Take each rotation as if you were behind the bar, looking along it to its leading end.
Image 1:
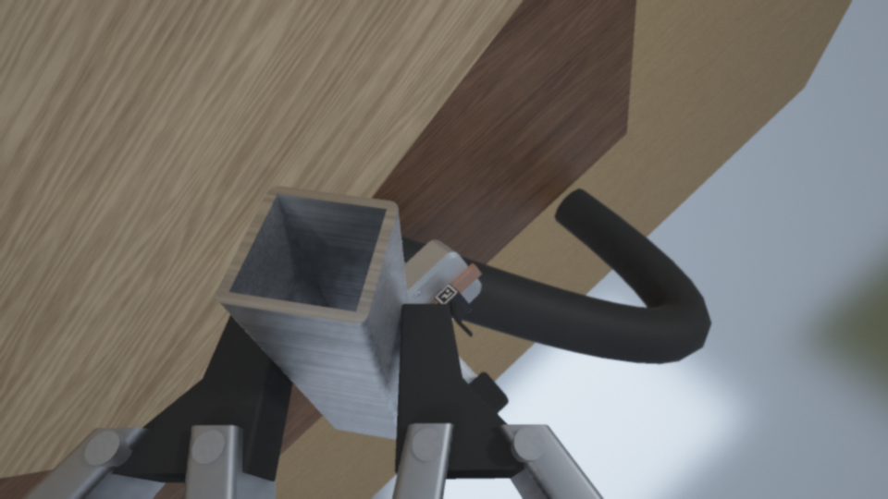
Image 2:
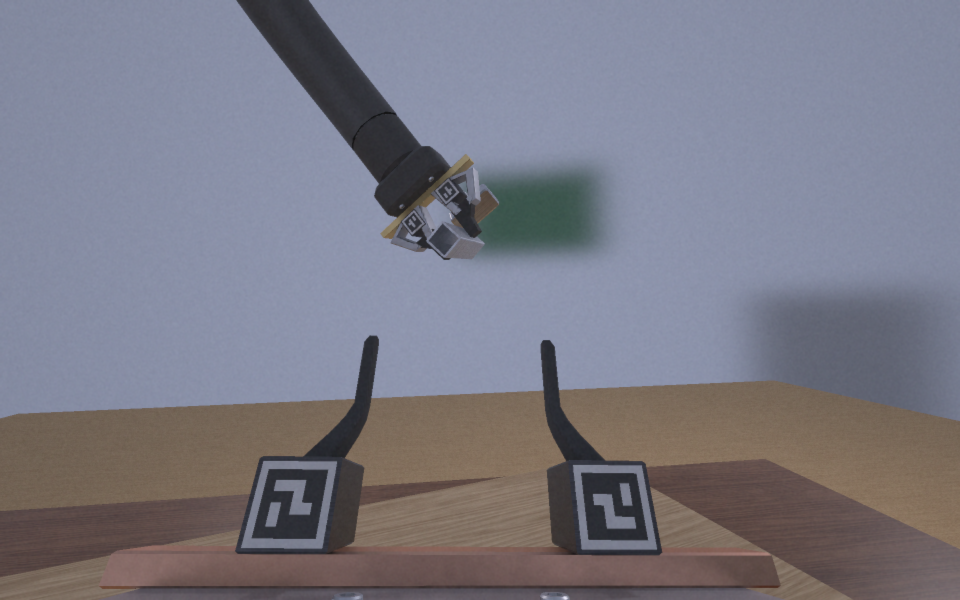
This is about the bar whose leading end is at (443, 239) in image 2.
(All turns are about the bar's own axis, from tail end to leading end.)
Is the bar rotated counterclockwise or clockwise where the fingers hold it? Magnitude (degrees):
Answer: clockwise, 10°
